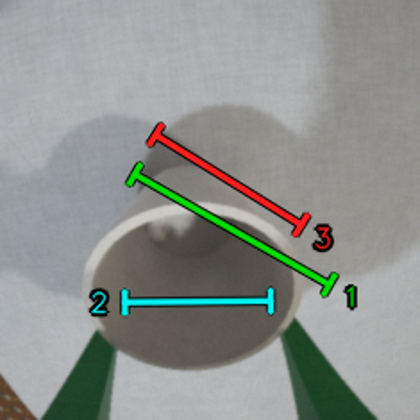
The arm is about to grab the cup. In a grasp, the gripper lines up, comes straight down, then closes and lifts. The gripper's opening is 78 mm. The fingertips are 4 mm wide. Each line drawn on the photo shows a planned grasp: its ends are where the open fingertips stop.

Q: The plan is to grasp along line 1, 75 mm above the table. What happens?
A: The fingers miss it, and close on air.
